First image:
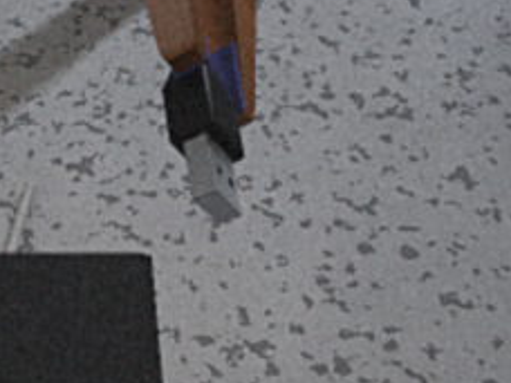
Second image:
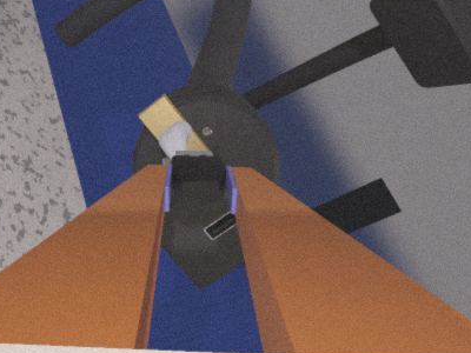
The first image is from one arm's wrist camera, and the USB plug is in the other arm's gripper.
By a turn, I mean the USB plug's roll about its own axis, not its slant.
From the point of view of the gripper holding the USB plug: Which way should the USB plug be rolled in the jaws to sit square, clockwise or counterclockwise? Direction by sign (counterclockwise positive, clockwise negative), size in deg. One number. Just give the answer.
0.0
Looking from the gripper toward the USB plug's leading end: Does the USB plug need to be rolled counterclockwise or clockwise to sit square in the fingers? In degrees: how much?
0.0°
